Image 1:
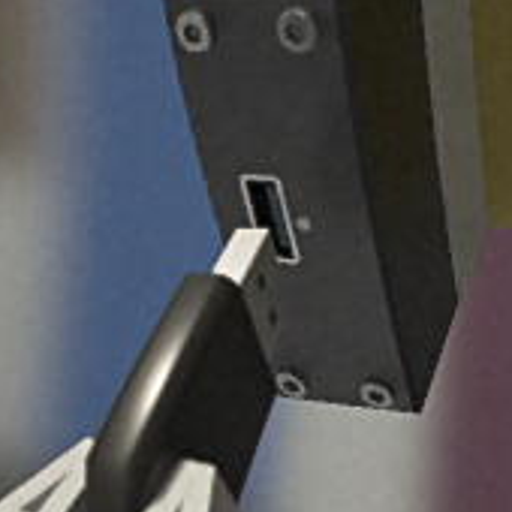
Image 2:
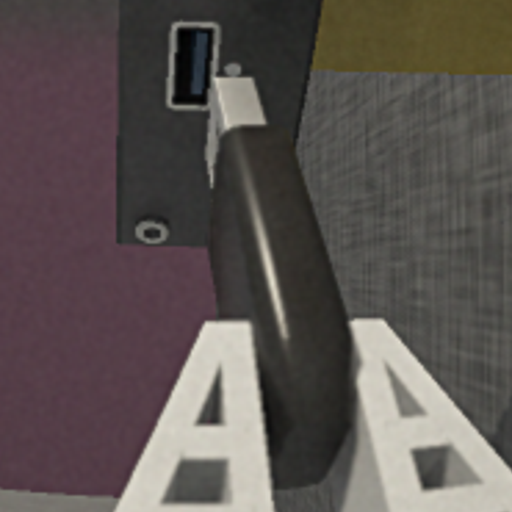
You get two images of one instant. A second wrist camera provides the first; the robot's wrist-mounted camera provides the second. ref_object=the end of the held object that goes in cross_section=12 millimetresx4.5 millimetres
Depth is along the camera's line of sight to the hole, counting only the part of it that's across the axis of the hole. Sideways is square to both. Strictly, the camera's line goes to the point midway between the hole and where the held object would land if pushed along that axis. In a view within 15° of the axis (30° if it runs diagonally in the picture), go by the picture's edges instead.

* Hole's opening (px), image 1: (269, 220)
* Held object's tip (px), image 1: (265, 268)
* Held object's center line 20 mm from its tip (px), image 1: (208, 388)
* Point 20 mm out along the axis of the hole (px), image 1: (202, 319)
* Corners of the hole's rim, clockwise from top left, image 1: (244, 178), (275, 180), (295, 259), (265, 256)
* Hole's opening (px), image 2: (192, 67)
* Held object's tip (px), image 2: (228, 117)
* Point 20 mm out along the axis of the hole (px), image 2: (197, 174)
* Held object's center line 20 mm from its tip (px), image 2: (258, 245)
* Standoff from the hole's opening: 10.0 mm
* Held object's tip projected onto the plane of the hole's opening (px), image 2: (223, 68)
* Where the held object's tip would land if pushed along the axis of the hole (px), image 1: (295, 221)
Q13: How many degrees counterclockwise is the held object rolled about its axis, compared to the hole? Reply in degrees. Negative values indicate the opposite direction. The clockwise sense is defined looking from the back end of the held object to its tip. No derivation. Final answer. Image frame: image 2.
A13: 0
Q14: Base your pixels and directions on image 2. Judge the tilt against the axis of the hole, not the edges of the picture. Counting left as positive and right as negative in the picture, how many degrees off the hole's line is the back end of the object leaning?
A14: -5°
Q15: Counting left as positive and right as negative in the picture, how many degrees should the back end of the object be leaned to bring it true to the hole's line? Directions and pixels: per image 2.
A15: 5°
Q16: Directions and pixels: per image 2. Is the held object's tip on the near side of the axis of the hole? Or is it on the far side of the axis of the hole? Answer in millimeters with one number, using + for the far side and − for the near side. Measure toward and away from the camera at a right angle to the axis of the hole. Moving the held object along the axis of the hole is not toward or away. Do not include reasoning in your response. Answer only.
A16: 0.5
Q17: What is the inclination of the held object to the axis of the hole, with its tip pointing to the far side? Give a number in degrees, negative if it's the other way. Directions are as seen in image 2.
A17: -1
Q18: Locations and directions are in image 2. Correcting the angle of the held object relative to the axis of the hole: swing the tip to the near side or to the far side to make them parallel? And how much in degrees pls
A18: 1° to the far side
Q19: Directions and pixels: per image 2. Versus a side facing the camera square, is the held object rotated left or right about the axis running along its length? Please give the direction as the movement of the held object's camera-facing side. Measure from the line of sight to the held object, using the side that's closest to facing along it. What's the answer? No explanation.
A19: Right
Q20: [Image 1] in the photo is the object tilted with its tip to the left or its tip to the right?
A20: left
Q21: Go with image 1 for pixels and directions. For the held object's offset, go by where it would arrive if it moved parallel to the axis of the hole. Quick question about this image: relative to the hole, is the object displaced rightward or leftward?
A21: It's displaced rightward.
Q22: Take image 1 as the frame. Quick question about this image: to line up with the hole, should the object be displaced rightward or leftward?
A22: It should be displaced leftward.
